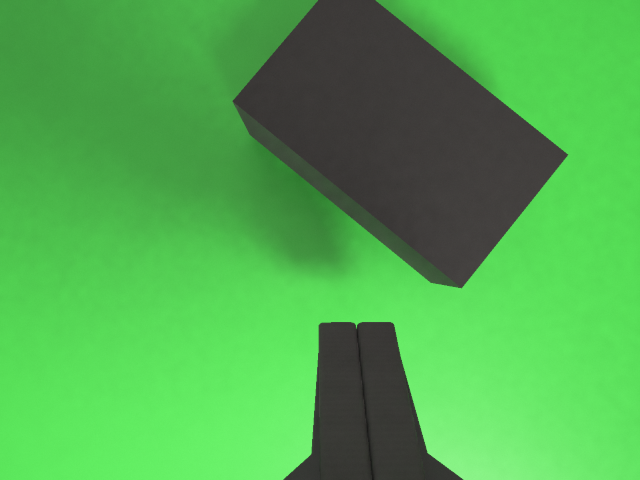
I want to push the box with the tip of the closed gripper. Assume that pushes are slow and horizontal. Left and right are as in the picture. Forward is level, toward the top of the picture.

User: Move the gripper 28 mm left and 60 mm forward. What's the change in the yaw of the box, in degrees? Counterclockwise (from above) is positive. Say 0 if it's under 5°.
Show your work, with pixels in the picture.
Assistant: The push goes from (355, 338) to (246, 106).
In the picture, it goes mostly up.
The center of mass is at (390, 143). Projected to the push's height, it's at (395, 135).
The push's line passes left of the center of mass.
Pushing up, left of the center of mass, turns it clockwise.
Answer: -13

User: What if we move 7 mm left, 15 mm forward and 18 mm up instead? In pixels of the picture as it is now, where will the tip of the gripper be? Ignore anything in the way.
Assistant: (330, 281)

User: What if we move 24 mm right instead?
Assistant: (448, 338)
